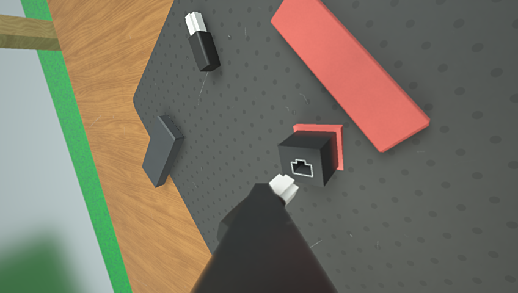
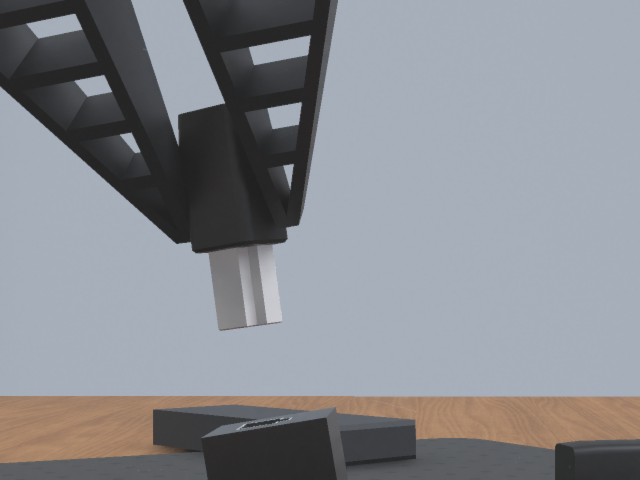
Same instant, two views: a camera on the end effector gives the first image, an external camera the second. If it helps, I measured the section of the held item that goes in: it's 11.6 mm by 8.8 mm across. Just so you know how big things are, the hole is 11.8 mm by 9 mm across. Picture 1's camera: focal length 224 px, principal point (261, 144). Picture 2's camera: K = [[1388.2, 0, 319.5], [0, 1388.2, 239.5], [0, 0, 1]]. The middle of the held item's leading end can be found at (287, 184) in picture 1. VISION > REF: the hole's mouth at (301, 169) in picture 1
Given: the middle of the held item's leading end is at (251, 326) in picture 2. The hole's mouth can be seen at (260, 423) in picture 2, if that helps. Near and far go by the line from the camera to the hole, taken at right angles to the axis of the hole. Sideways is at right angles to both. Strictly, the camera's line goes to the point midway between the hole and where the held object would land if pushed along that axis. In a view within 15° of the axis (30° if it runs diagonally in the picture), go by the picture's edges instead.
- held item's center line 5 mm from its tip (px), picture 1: (281, 189)
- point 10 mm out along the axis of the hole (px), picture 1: (293, 178)
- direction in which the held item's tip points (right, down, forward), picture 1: [0.58, -0.38, 0.72]
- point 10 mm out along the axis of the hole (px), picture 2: (251, 371)
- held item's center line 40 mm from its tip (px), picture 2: (223, 117)
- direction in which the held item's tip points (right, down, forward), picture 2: [0.13, 0.99, -0.05]
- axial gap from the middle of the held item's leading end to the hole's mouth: 18.3 mm
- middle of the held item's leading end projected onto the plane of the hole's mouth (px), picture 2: (267, 423)
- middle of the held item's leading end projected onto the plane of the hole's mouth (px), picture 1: (303, 167)
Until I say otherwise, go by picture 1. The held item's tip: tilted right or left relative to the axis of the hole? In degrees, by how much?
right, 1.2°
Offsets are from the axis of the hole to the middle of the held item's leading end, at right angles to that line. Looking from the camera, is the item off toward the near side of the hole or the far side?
Near side
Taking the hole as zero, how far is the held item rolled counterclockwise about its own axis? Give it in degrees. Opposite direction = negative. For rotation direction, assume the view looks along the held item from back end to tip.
-28.4
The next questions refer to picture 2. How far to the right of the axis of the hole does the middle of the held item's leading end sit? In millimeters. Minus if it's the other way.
1.3
